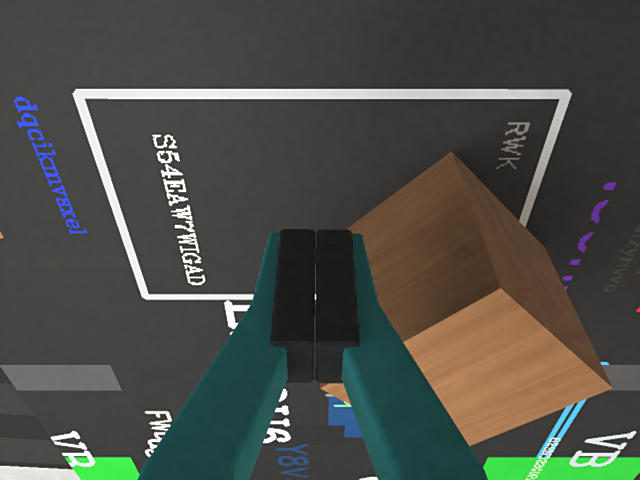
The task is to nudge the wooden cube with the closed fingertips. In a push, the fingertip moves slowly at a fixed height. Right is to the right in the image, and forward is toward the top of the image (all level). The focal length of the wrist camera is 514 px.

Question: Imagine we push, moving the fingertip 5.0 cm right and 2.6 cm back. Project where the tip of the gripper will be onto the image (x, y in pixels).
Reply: (503, 320)

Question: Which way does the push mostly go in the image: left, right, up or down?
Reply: right

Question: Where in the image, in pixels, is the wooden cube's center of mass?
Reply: (447, 309)

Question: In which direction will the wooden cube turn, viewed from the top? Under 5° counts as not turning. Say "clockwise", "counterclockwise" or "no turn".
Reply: clockwise

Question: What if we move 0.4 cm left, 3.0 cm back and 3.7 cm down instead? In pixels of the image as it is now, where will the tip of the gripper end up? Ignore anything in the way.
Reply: (303, 239)

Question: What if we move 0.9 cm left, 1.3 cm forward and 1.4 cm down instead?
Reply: (278, 169)

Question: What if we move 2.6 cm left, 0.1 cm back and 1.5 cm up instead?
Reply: (192, 299)

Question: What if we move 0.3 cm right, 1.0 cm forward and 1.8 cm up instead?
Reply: (328, 275)
